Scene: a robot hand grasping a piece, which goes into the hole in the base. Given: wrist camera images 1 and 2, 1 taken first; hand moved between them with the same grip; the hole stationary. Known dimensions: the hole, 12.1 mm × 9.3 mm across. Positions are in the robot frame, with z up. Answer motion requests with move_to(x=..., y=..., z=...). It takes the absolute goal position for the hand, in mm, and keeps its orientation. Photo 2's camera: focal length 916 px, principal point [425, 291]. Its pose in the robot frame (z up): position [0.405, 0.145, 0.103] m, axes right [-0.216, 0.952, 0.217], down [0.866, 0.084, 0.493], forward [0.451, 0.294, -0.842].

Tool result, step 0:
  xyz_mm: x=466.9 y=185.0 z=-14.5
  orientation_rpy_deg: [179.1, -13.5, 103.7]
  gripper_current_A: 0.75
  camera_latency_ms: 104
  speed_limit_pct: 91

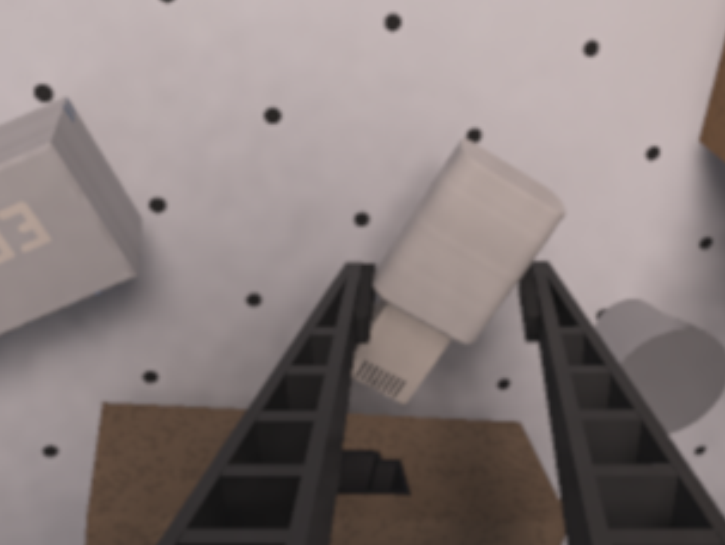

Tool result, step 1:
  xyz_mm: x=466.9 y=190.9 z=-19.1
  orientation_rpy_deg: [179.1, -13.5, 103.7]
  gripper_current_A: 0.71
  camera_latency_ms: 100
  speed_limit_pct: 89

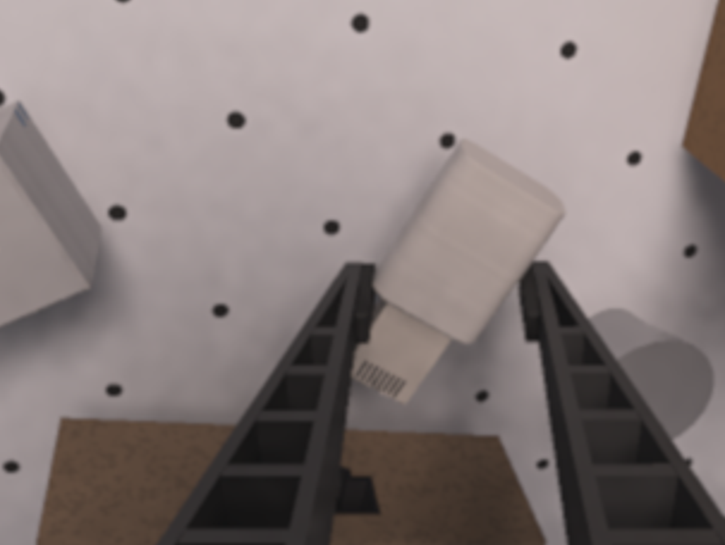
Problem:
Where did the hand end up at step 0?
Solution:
x=466.9 y=185.0 z=-14.5
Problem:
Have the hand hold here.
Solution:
move_to(x=466.9, y=190.9, z=-19.1)
